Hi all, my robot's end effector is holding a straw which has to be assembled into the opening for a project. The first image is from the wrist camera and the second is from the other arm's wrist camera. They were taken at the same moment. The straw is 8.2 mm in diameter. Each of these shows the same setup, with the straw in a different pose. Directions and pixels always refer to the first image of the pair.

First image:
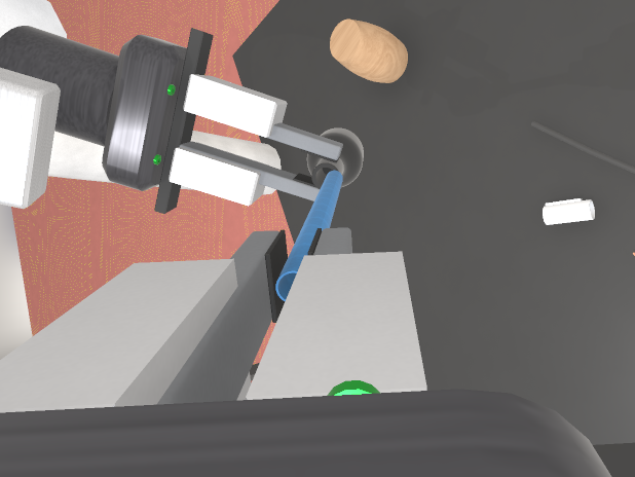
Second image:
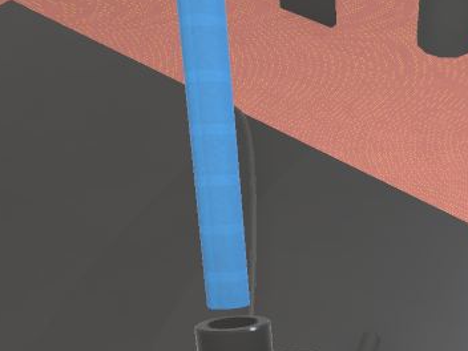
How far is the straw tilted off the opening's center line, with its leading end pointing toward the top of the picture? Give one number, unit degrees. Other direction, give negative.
1

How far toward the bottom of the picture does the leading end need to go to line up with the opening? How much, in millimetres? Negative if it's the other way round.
0
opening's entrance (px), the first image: (325, 177)
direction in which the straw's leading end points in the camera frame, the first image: [-0.05, -0.29, 0.96]

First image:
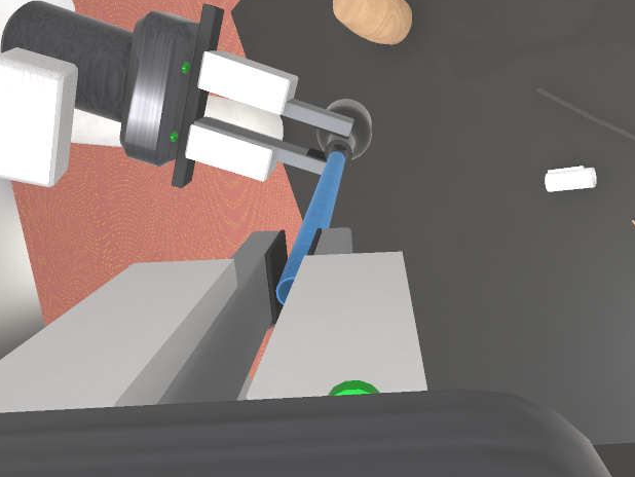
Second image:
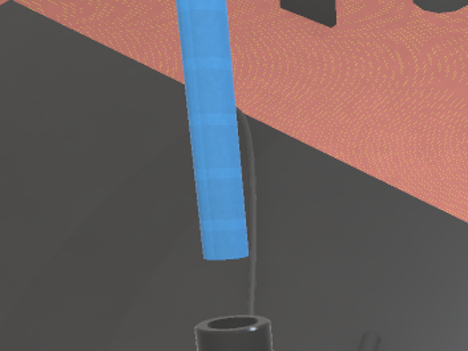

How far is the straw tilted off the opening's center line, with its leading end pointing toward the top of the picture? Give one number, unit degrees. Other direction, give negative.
0

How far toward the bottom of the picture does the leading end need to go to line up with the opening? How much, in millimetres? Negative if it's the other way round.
0
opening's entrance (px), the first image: (338, 153)
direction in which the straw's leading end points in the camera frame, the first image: [-0.03, -0.37, 0.93]
